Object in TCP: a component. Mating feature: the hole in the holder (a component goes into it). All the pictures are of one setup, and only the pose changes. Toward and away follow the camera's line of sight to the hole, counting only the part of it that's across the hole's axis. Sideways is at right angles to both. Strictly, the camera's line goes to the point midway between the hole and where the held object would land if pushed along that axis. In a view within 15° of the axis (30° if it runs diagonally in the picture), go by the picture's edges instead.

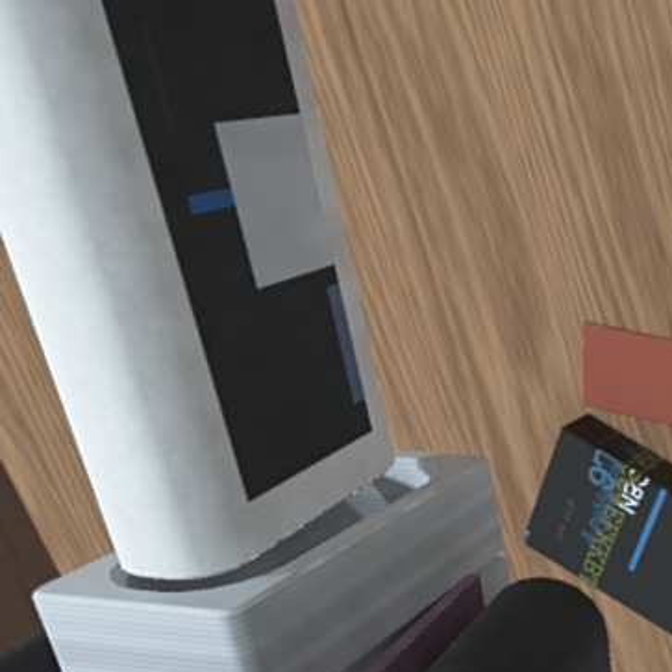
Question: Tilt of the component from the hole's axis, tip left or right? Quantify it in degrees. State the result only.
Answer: 0 deg

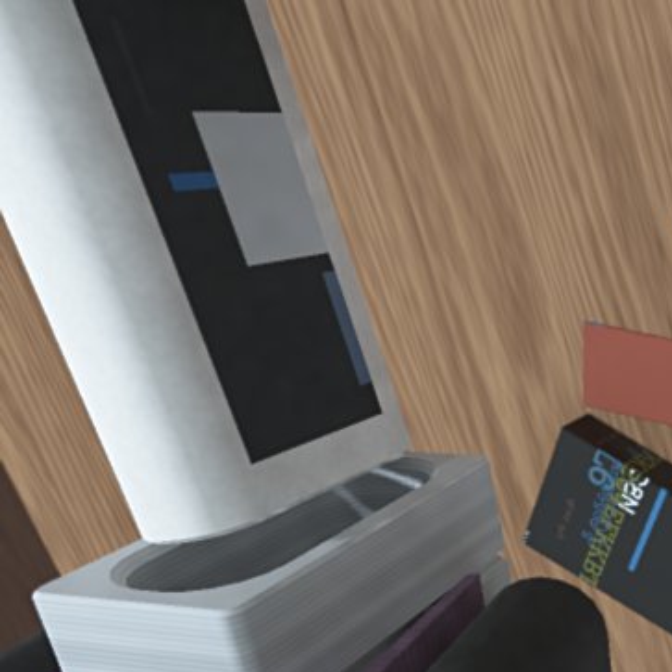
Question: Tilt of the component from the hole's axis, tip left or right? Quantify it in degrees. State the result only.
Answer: 5 deg right

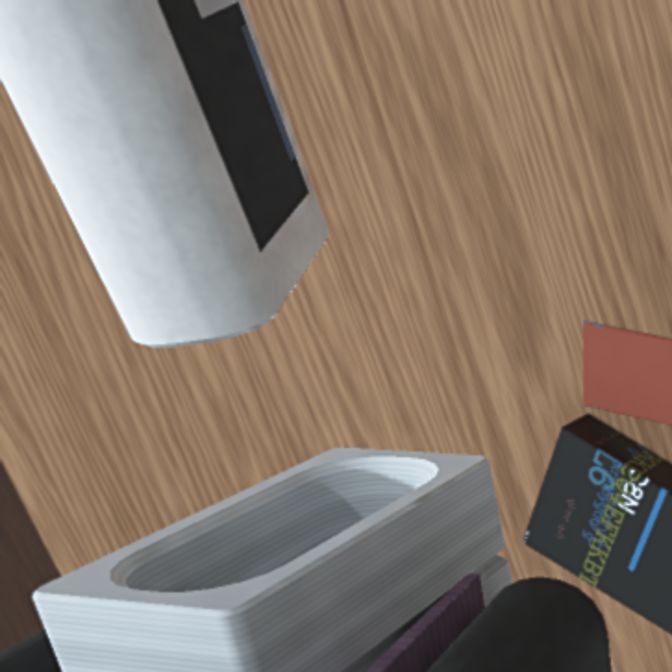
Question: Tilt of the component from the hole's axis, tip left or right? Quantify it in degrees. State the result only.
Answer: 7 deg right

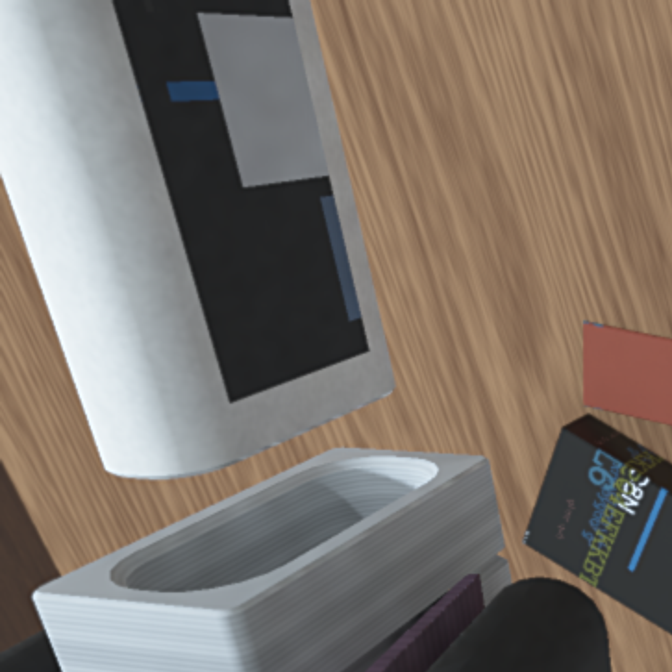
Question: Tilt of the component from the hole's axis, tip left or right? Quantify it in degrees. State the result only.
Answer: 0 deg

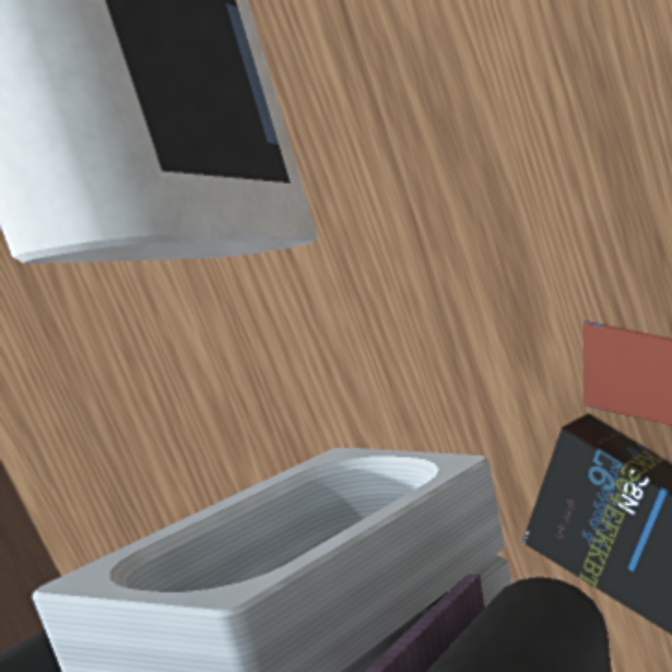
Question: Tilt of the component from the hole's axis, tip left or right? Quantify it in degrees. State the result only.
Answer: 2 deg right

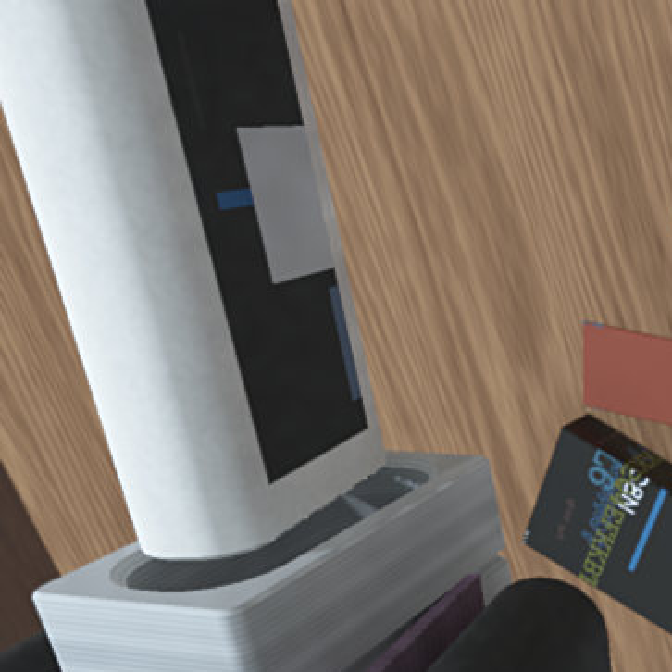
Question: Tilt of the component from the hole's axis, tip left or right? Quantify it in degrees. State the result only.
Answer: 1 deg left

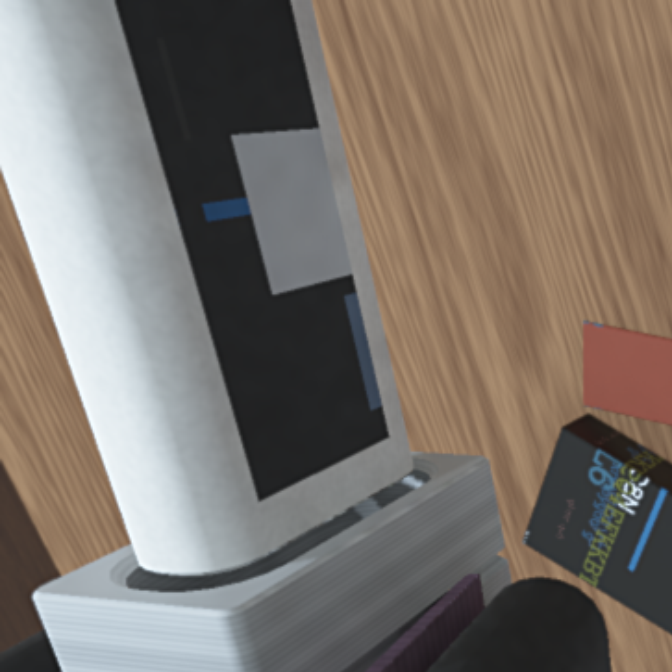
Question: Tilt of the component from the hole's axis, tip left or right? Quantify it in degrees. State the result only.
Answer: 0 deg

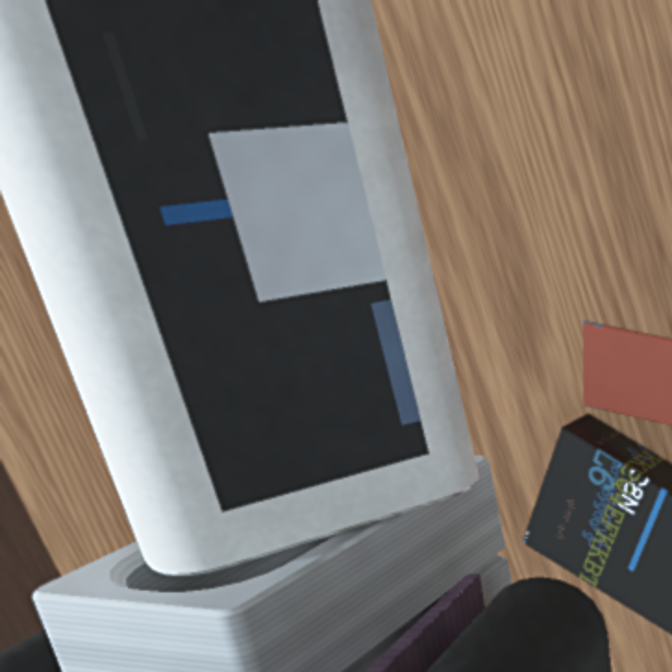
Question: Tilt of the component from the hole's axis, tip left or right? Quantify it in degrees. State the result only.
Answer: 2 deg right
